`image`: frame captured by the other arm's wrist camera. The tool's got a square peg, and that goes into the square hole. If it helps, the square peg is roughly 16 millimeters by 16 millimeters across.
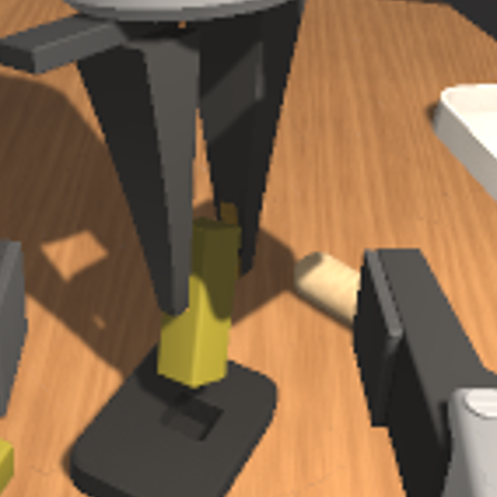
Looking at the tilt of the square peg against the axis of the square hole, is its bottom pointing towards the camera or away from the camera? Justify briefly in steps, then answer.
If it were straight, the square peg would be seen about 45° from end-on
It's seen about 71° from end-on
Its top leans 71 - 45 = 26° away from the camera, so its bottom points towards the camera
So: towards
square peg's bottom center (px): [190, 376]
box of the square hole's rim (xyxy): [156, 389, 224, 442]
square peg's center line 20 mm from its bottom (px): [196, 314]
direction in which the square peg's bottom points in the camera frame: [-0.09, 0.96, 0.25]
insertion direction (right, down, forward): [-0.08, 0.75, 0.65]
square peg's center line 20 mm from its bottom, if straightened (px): [197, 329]
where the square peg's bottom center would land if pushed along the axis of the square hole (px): [186, 407]
